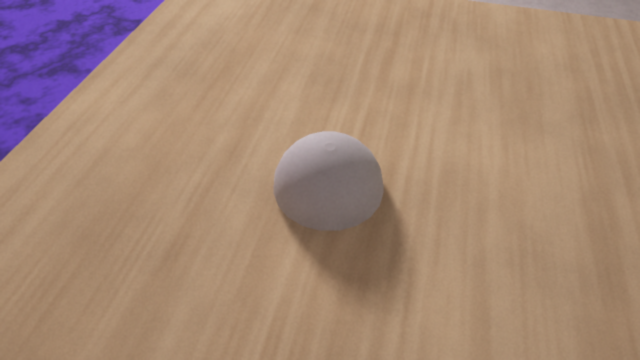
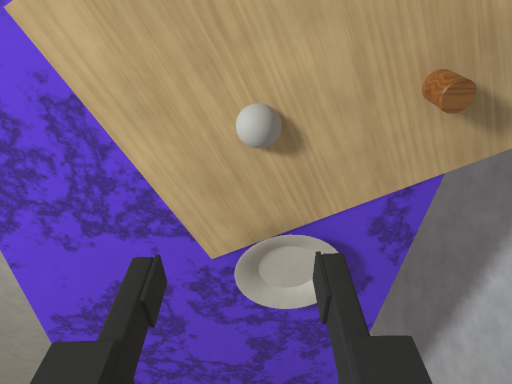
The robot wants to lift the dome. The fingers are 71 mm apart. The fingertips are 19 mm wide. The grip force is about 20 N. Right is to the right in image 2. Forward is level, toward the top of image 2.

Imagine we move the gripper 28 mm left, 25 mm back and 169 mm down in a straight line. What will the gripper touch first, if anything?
Nothing
